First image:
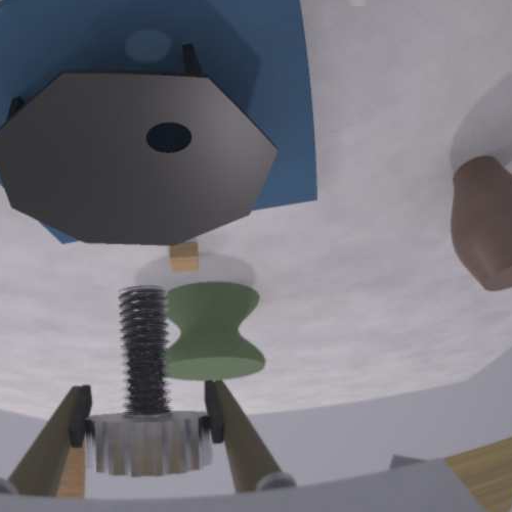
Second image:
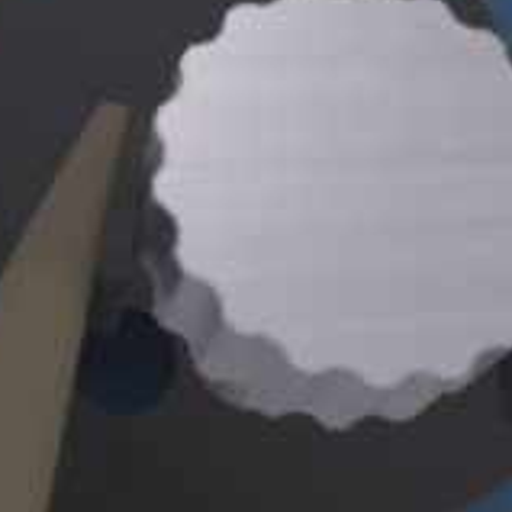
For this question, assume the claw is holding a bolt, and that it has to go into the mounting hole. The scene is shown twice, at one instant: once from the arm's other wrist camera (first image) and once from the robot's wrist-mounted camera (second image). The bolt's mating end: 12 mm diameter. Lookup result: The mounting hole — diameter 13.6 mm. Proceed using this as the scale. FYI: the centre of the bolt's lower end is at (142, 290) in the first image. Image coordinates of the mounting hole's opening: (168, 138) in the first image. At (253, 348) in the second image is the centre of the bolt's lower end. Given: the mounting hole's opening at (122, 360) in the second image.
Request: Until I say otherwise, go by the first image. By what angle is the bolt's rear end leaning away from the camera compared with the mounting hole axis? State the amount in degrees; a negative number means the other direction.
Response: 12
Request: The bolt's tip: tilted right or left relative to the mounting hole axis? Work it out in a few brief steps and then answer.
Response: Tip at (142, 290)
30 mm back along its center line: (147, 418)
If it were straight, that would be at (140, 418)
The difference has a component of 6.1 px right
At about 4.55 px/mm, that's 6.1 / 4.55 = 1.3 mm
Its rear end leans asin(1.3 / 30) = 2° that way, so its tip points left
So: Left
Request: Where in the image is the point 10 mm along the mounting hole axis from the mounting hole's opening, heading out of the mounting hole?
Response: (169, 164)
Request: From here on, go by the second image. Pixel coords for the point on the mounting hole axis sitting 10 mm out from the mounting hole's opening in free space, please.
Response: (131, 354)
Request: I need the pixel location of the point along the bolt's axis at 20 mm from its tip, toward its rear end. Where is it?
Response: (302, 276)
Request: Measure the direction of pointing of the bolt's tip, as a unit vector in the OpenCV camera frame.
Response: [-0.23, 0.38, 0.90]
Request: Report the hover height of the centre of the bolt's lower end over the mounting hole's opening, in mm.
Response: 48.3
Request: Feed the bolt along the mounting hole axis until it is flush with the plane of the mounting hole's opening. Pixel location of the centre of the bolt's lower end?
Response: (177, 378)
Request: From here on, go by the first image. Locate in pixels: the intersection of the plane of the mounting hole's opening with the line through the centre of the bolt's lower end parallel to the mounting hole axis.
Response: (144, 137)
